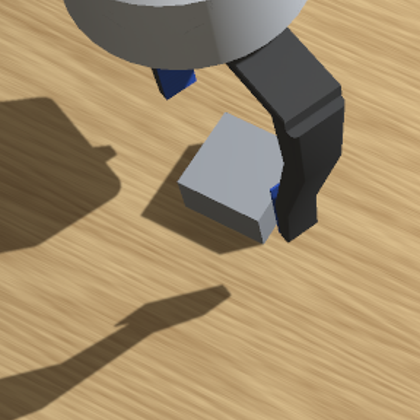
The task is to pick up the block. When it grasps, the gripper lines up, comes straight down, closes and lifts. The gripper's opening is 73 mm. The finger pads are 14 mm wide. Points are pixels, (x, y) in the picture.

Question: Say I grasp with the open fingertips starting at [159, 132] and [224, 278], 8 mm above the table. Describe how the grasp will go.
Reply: A finger catches its edge, and pushes it aside.
